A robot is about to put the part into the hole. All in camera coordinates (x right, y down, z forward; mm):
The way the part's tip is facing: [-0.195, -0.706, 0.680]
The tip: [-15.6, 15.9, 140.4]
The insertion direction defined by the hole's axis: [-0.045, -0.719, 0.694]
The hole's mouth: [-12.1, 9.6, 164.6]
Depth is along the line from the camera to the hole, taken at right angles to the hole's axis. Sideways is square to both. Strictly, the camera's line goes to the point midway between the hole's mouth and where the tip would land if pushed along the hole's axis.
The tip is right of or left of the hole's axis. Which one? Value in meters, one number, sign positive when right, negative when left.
-0.0055
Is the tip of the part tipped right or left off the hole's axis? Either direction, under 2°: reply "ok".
Left
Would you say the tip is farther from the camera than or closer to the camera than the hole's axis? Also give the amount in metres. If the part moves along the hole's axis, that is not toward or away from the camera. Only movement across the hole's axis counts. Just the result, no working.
0.0127 m closer
